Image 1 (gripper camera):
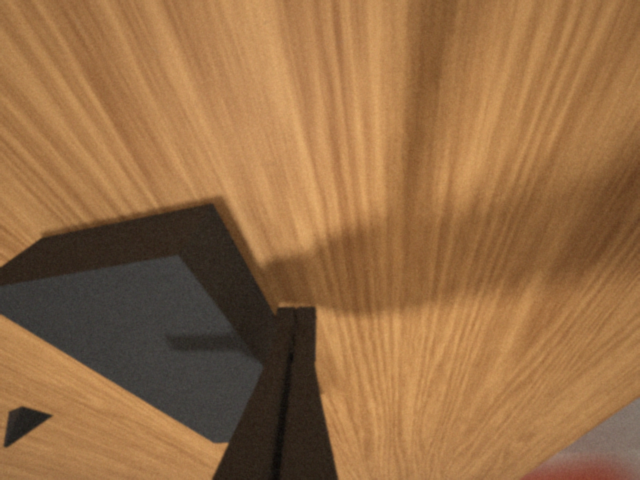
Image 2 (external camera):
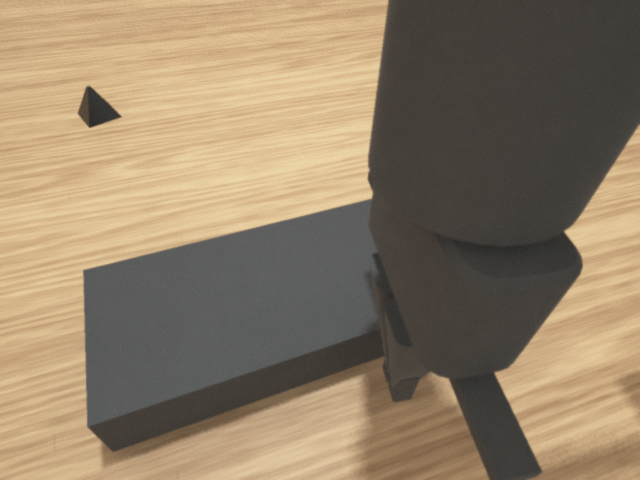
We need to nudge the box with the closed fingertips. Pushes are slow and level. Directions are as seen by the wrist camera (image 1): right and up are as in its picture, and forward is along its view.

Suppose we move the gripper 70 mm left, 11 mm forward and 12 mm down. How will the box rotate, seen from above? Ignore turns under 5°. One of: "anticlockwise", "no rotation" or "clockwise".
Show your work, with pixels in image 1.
The push goes from [297, 312] to [176, 328].
In image 1, it goes mostly left.
The center of mass is at [213, 362].
The push's line passes above the center of mass.
Pushing left, above the center of mass, turns it counterclockwise.
Answer: anticlockwise

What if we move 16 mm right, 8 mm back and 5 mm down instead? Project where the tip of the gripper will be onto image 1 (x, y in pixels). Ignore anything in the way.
[328, 327]

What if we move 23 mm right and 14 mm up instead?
[340, 284]

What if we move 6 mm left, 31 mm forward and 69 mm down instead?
[292, 404]

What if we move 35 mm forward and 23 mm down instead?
[302, 331]
